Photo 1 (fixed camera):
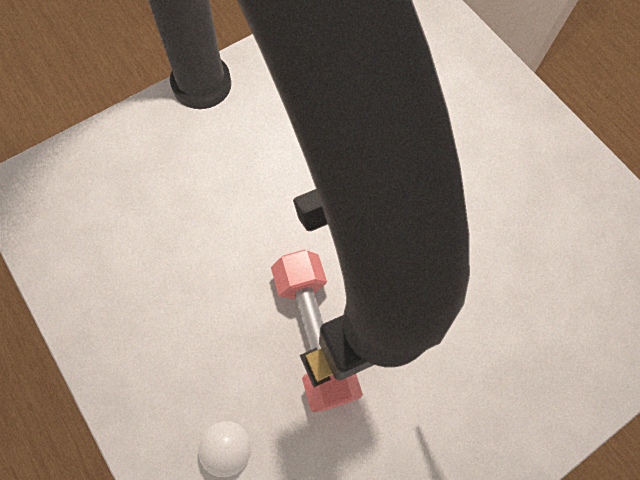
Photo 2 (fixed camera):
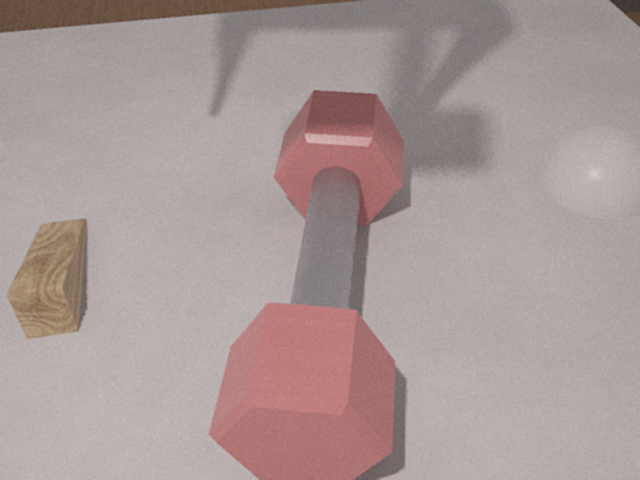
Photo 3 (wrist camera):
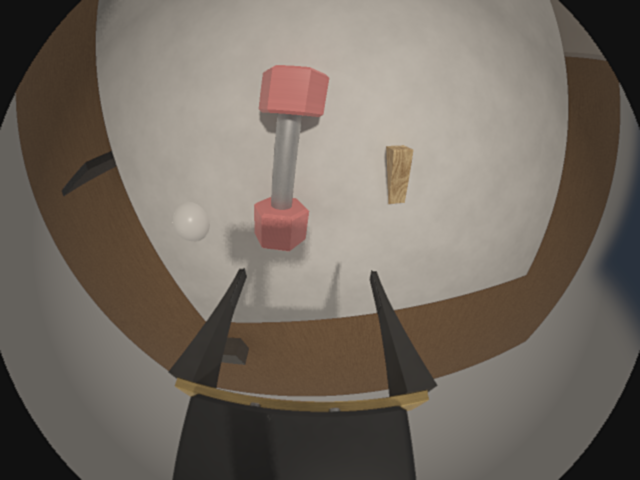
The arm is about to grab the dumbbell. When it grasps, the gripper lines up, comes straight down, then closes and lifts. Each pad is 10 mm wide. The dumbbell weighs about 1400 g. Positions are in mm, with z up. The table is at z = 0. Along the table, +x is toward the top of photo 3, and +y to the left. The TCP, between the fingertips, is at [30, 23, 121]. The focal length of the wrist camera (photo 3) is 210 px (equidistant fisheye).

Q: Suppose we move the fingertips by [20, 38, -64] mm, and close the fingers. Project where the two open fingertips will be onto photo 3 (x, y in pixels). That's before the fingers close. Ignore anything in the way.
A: [226, 214] and [322, 214]

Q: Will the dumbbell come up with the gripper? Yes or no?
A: No

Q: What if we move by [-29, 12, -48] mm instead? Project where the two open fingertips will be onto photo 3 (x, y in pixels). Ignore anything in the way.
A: [253, 262] and [346, 263]

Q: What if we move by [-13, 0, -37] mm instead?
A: [259, 257] and [361, 258]

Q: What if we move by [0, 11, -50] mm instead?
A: [250, 238] and [350, 239]

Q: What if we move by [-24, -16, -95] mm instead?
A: [284, 234] and [365, 236]

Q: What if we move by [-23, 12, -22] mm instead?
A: [245, 273] and [349, 276]

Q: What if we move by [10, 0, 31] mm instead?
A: [231, 292] and [380, 295]

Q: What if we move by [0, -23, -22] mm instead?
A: [277, 256] and [390, 257]

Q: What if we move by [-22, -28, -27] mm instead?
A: [285, 271] and [389, 271]
